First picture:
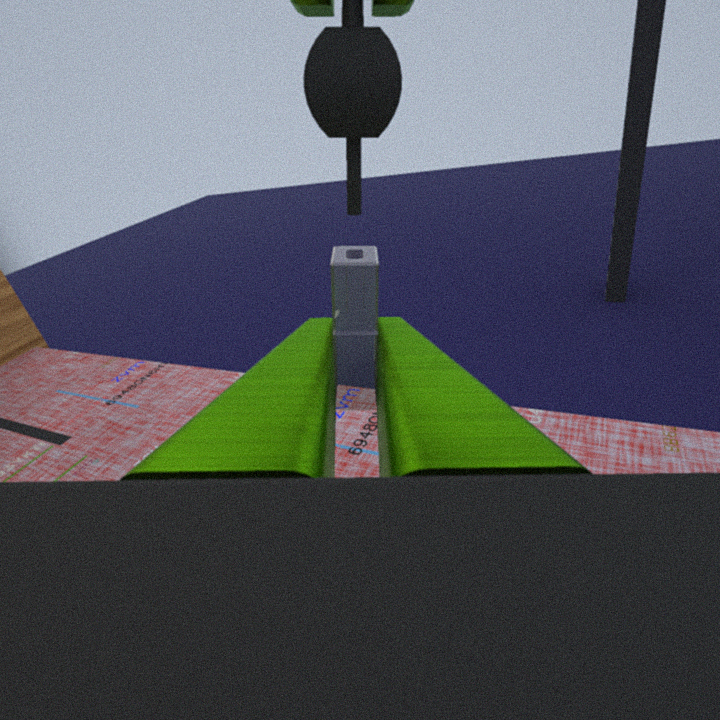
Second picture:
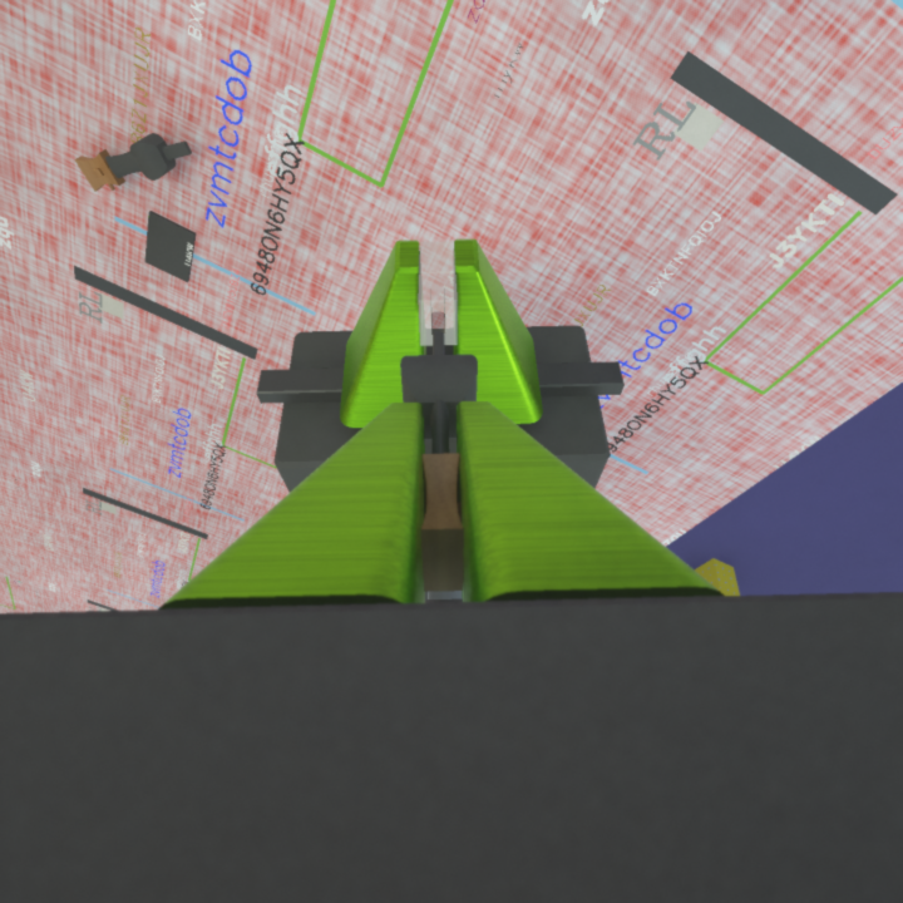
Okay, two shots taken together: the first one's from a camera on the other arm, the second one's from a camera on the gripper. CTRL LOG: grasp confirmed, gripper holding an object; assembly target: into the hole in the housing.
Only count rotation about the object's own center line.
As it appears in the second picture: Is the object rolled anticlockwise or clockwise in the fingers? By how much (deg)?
0.0°
